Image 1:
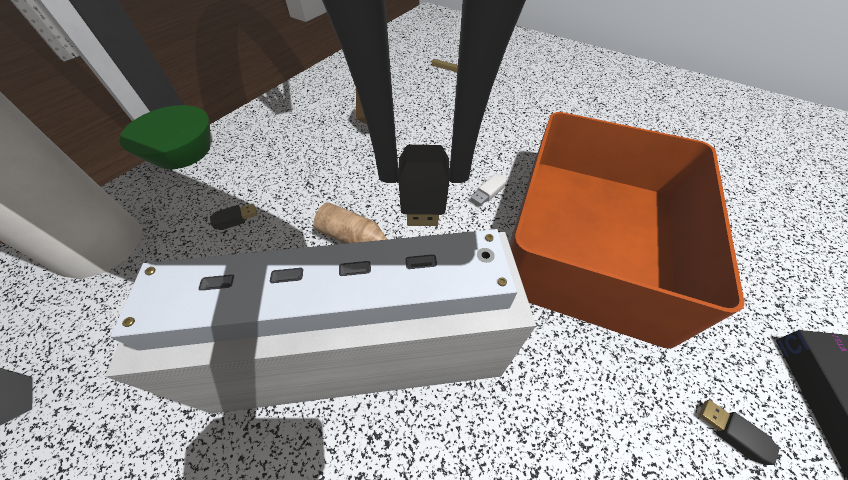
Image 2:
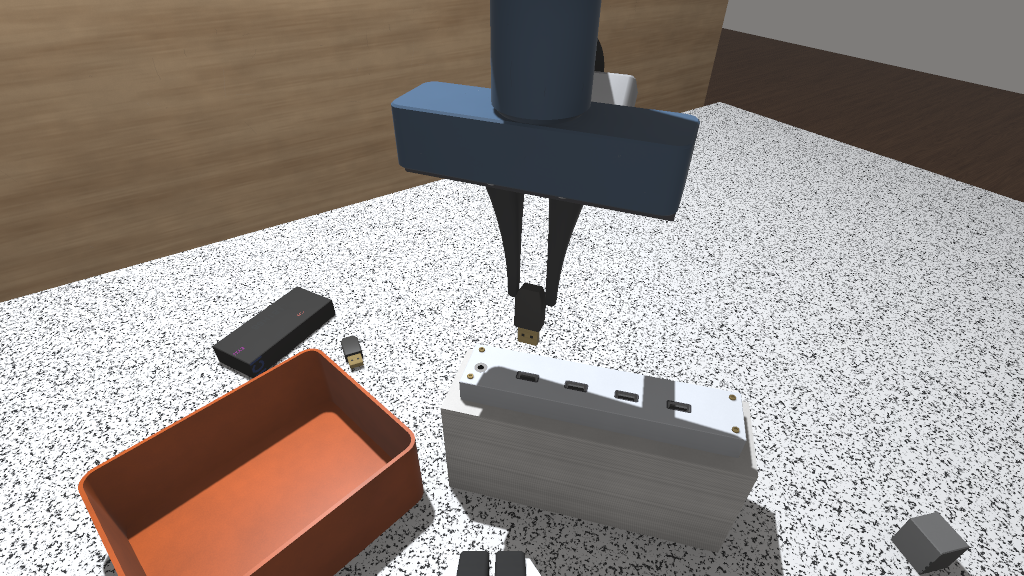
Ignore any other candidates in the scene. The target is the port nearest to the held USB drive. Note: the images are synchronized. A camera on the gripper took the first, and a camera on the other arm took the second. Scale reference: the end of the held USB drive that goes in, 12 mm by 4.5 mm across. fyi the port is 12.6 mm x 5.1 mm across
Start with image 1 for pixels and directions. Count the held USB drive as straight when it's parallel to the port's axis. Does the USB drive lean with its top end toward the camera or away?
toward

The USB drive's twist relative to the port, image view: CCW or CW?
CW

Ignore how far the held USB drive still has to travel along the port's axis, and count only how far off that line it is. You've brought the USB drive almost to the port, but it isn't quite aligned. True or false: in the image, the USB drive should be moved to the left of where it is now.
True

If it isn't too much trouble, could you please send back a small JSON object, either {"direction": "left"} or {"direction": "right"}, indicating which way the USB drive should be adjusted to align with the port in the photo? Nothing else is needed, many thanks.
{"direction": "left"}
